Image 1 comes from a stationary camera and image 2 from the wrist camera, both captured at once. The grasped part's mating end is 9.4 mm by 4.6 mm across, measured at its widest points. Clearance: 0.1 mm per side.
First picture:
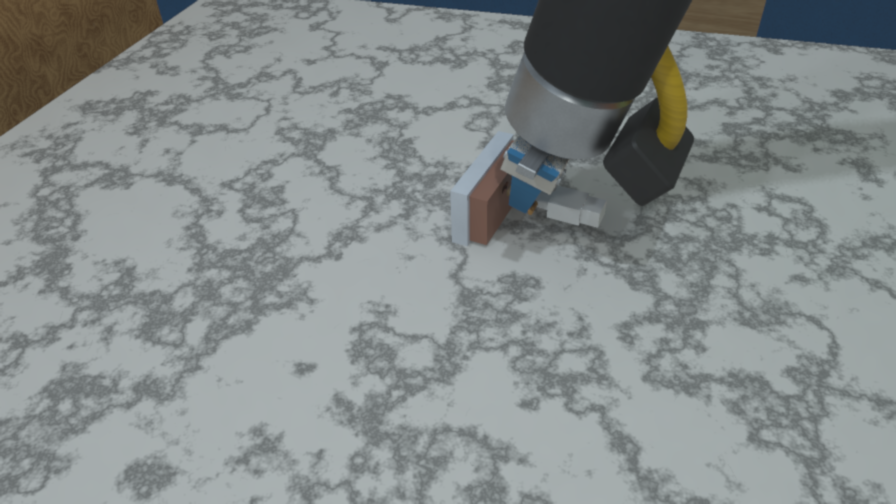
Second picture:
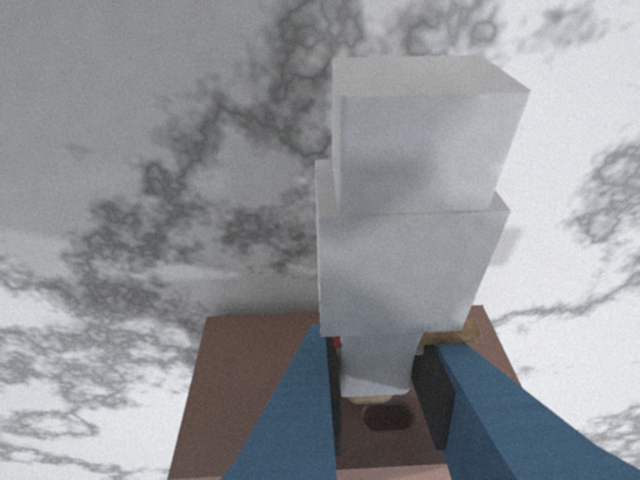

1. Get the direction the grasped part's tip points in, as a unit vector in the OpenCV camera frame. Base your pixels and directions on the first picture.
[-0.90, -0.27, 0.34]
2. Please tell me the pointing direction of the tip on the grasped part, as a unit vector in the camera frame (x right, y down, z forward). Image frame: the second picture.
[0.01, 0.76, 0.65]
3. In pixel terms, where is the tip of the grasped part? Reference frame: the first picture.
[509, 190]
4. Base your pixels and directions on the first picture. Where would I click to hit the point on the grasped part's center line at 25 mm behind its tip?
[546, 199]
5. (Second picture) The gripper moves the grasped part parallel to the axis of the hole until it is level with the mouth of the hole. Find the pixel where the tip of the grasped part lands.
[368, 396]
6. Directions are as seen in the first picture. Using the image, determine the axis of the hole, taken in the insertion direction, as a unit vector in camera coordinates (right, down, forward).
[-0.90, -0.27, 0.34]
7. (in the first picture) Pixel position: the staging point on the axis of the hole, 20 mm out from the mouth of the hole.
[535, 194]
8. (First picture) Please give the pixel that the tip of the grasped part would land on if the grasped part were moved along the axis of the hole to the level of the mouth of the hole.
[506, 189]
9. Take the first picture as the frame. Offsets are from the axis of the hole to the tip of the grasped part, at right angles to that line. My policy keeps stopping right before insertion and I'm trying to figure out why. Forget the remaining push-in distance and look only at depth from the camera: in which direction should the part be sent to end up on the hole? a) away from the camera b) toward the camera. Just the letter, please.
b
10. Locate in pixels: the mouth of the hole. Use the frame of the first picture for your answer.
[505, 187]
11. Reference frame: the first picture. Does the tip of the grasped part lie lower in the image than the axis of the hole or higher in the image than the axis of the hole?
Lower
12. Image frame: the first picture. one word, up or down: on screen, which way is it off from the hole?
down
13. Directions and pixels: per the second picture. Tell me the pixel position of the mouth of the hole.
[388, 416]
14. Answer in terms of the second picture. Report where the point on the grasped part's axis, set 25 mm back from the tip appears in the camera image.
[381, 316]
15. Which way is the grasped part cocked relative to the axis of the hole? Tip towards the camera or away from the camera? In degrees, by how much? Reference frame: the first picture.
0 degrees
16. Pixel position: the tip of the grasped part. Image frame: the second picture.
[369, 392]
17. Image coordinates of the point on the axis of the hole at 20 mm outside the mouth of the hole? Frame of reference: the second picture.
[402, 362]
